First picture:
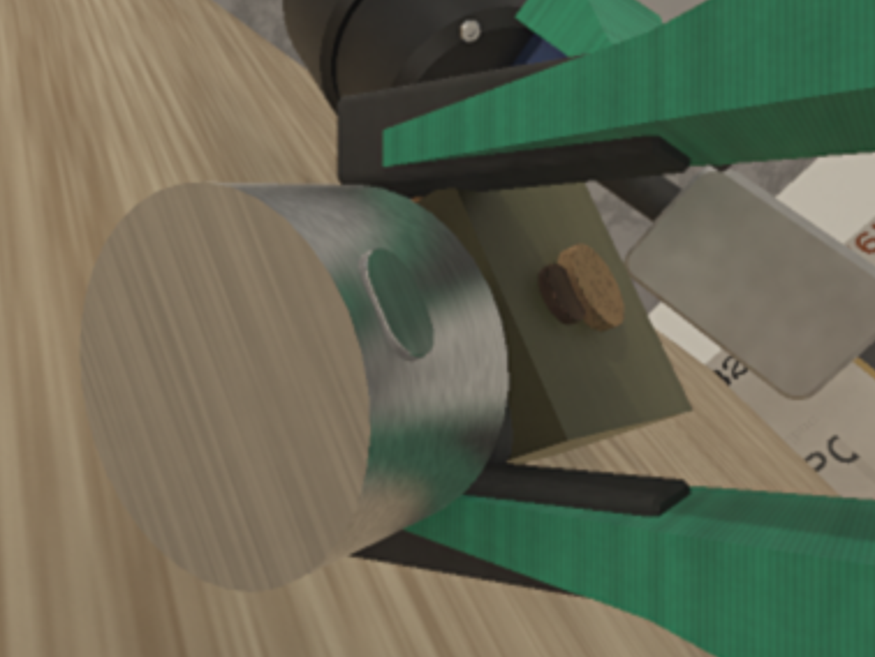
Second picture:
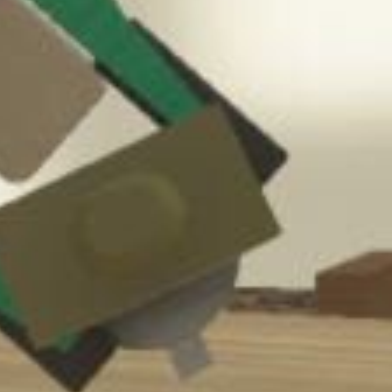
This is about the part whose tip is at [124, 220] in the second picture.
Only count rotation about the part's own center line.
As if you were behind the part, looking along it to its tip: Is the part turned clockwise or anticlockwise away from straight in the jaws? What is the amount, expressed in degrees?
Anticlockwise, 23°

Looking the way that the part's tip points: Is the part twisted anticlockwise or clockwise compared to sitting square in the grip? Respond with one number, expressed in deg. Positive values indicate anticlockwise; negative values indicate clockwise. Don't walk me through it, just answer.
23

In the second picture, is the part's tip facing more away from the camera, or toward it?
Toward

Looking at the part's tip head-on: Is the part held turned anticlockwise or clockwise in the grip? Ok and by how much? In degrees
Clockwise, 23°
